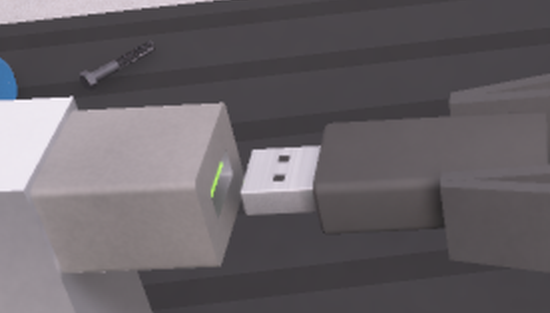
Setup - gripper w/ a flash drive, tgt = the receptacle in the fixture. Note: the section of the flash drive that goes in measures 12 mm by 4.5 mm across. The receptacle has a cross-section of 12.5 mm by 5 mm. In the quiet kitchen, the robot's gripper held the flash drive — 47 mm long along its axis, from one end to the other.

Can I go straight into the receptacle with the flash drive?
Yes. It's lined up and straight, so guide it straight in.
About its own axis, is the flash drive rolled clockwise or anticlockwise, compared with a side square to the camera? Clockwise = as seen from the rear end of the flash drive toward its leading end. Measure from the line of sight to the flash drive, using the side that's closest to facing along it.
anticlockwise
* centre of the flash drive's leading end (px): (248, 182)
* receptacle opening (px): (221, 183)
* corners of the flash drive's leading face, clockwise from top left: (251, 149), (257, 172), (245, 216), (239, 192)
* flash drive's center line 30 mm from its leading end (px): (437, 171)
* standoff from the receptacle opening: 4.3 mm
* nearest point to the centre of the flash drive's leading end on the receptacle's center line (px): (248, 182)
